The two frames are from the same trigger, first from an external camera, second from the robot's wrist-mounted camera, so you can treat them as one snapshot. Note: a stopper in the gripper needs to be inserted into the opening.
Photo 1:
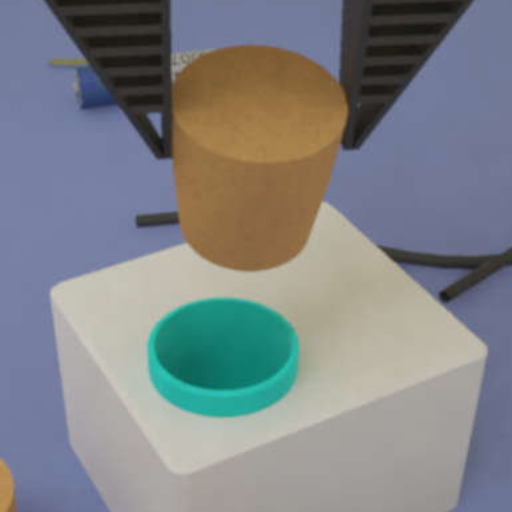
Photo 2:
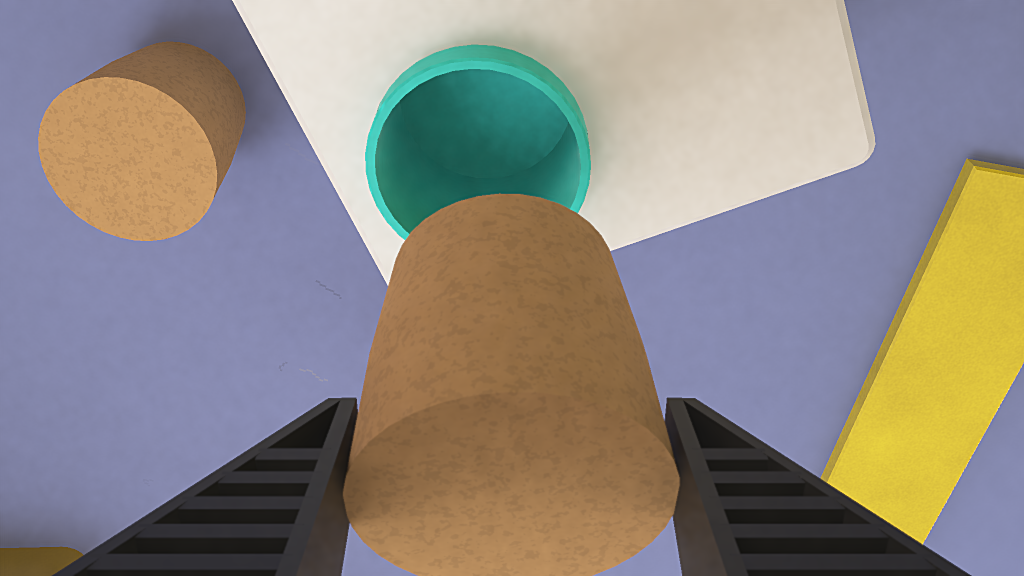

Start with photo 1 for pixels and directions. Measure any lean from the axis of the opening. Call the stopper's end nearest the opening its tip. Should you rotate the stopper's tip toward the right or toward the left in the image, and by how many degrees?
Toward the right, 4°
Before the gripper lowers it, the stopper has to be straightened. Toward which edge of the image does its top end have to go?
Left
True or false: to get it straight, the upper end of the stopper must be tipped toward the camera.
False
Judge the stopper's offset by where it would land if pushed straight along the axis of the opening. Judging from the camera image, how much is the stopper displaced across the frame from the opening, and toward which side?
5.1 mm toward the right
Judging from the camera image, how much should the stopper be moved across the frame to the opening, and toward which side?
5.1 mm toward the left
